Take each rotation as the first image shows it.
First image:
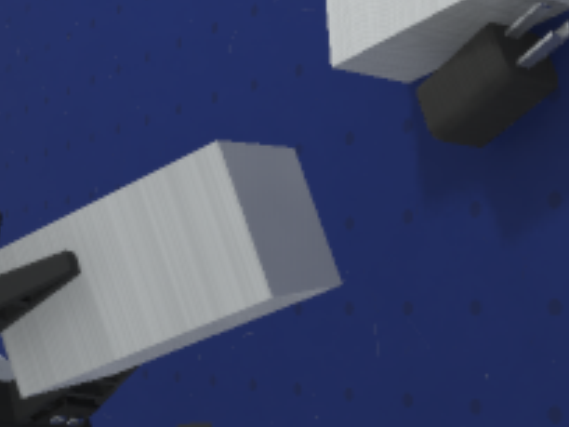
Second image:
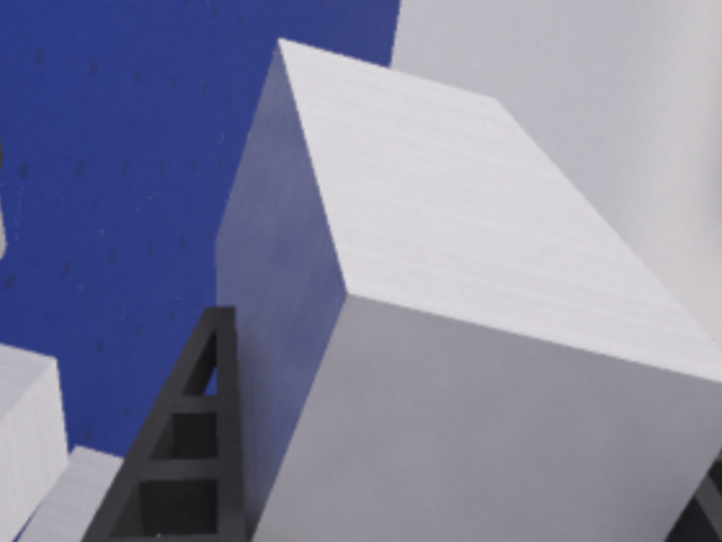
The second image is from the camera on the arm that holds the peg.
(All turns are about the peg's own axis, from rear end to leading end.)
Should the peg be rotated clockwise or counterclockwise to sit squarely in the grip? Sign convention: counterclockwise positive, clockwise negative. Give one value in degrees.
-17.1
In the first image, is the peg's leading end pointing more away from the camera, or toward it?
Toward
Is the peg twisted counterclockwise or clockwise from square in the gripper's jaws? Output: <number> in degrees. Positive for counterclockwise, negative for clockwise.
+17.1
